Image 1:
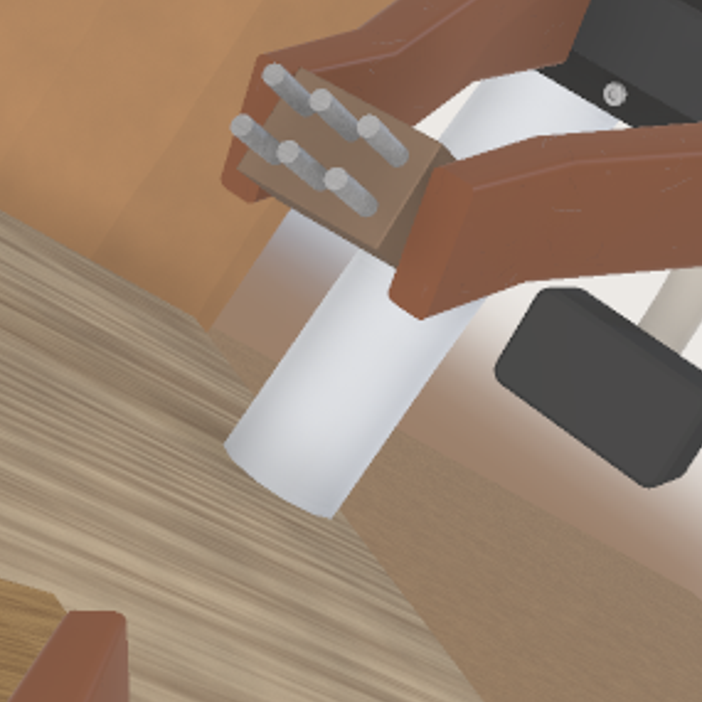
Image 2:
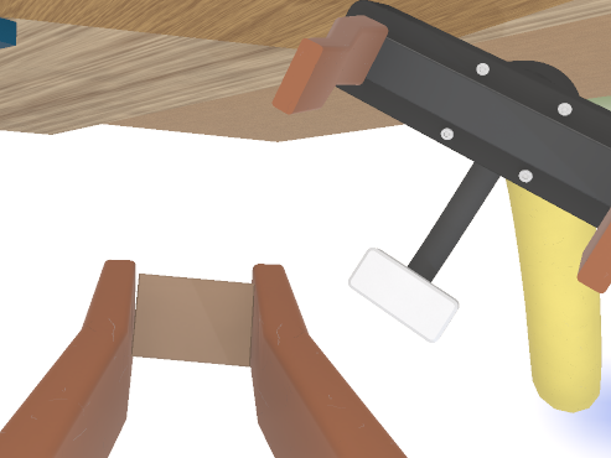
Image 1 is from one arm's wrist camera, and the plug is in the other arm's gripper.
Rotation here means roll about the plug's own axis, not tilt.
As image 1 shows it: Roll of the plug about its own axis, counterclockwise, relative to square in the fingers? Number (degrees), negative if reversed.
3
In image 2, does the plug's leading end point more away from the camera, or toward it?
away
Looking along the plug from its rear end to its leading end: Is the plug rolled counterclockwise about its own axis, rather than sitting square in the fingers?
no
